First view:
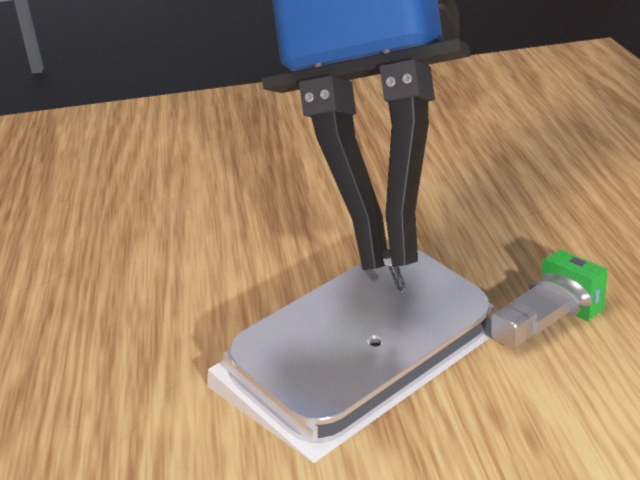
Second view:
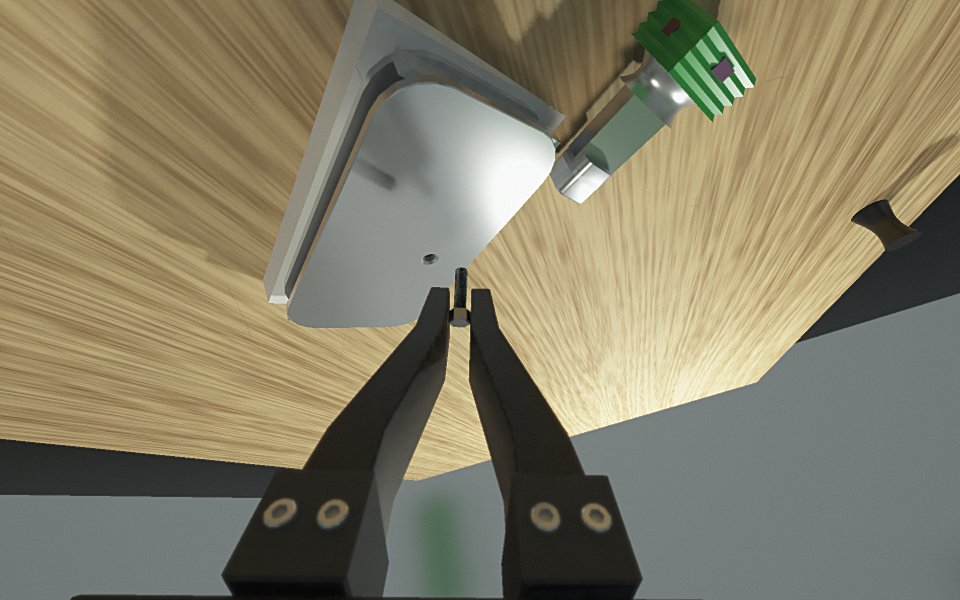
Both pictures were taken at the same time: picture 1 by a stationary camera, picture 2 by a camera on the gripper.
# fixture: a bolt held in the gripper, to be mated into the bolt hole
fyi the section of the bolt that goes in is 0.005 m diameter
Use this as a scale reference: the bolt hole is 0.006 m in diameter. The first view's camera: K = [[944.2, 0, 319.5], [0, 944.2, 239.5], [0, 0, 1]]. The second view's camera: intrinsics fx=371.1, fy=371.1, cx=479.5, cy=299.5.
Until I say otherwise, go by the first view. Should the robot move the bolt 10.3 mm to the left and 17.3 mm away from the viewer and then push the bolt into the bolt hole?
No. That move goes the wrong way. Swing the bolt's back end 20° to the right, pivoting on its tip. Shift the bolt 10.3 mm to the left and 17.3 mm toward the viewer. Then slide it straight in.
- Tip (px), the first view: (401, 288)
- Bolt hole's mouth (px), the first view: (375, 341)
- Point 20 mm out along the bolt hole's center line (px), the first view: (378, 311)
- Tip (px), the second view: (461, 270)
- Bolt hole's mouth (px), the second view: (430, 259)
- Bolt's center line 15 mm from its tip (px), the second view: (460, 304)
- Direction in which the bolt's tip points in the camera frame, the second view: [0.01, -0.89, 0.45]
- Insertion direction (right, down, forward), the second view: [-0.33, -0.84, 0.43]
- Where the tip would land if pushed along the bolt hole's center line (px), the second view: (445, 229)
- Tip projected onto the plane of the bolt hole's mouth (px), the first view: (398, 320)
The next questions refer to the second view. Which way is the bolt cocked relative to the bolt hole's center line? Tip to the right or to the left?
Right
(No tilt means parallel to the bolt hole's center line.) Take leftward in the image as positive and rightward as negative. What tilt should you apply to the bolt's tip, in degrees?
20°
